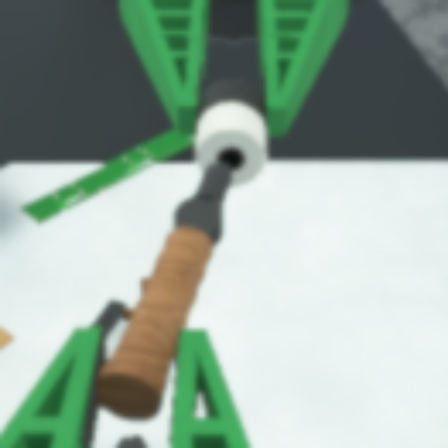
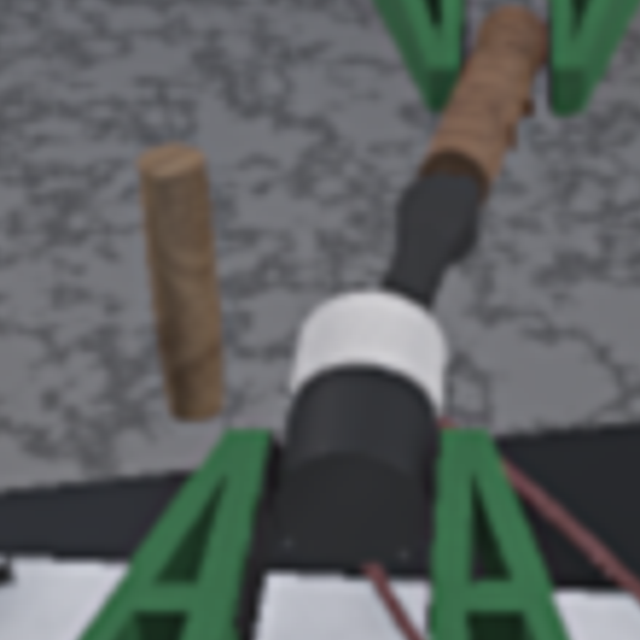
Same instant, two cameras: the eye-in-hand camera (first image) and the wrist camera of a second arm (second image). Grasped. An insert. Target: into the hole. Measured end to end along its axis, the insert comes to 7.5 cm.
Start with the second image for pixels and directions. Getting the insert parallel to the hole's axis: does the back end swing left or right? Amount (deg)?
left, 11 degrees
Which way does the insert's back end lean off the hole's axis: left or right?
right
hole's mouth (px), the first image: [230, 159]
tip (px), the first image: [219, 174]
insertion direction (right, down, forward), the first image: [0.00, -0.65, 0.76]
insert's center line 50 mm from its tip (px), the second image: [482, 116]
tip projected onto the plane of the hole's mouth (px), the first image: [219, 159]
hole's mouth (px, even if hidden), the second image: [372, 348]
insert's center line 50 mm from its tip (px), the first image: [165, 305]
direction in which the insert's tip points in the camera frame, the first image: [0.20, -0.63, 0.75]
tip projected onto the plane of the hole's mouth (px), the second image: [395, 348]
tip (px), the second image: [399, 313]
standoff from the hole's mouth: 7.0 mm
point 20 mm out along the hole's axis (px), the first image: [230, 203]
